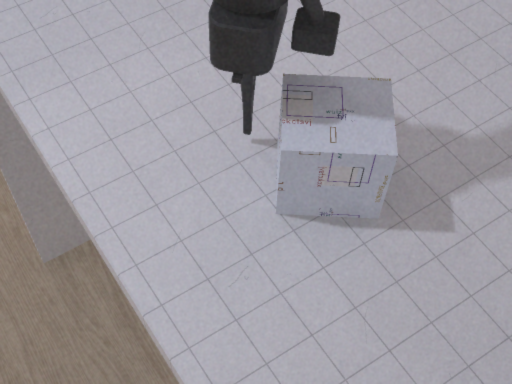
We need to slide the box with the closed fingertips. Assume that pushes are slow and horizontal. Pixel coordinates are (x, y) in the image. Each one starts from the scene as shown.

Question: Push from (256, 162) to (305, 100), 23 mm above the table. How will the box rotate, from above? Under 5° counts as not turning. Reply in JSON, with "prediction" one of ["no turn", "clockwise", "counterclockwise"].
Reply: {"prediction": "clockwise"}

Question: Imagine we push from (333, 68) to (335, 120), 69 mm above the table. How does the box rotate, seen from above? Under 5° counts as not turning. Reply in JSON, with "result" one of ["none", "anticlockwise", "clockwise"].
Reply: {"result": "none"}

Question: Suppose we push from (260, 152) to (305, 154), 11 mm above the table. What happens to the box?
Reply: It slides, and turns clockwise by about 15° (seen from above).

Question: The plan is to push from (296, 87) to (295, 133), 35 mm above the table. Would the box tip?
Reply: No

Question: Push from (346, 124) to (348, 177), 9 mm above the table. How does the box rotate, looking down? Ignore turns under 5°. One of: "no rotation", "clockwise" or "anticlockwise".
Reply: clockwise

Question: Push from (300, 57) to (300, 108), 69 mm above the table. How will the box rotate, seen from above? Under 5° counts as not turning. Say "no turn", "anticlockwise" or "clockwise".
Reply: anticlockwise

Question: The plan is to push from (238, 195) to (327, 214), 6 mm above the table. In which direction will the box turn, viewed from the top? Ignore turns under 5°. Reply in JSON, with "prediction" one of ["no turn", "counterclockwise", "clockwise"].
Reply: {"prediction": "counterclockwise"}
